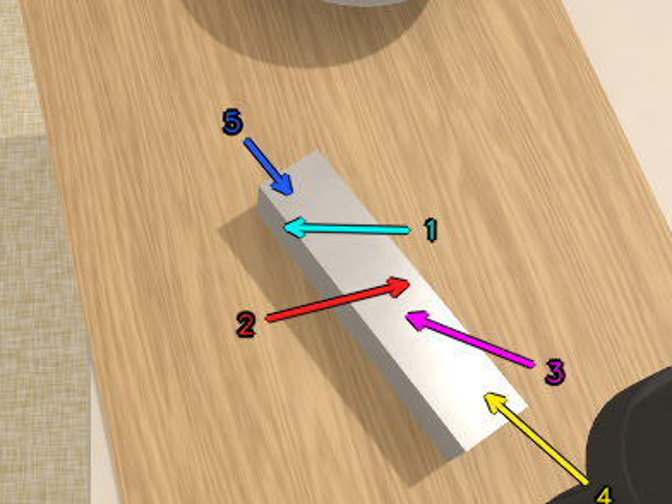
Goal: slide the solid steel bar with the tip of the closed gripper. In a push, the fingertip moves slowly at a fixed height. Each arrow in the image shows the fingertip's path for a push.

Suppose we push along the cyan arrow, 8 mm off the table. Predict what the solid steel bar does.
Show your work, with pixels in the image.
The push goes from [406, 230] to [287, 227].
In the image, it goes mostly left.
The center of mass is at [381, 300]. Projected to the push's height, it's at [378, 305].
The push's line passes above the center of mass.
Pushing left, above the center of mass, turns it counterclockwise.
Answer: It slides, and turns counterclockwise by about 25° (seen from above).
